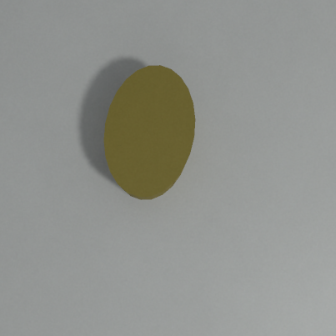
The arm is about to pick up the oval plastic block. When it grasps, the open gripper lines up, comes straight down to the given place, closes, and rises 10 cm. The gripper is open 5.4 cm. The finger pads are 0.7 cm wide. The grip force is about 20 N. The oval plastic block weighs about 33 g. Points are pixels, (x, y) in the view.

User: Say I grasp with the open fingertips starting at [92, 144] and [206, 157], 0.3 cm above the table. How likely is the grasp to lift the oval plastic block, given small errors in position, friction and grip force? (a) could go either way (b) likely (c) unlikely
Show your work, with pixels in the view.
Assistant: Way in: clear.
The fingers overlap it by 1.8 cm from their tips.
Width at the pads: 3.8 cm
Once gripped, the pads press on it head-on.
Weight: about 33 g
Center of mass: [150, 135], 0.6 cm horizontally from the middle of where it's gripped
The pads can hold that.
Answer: b
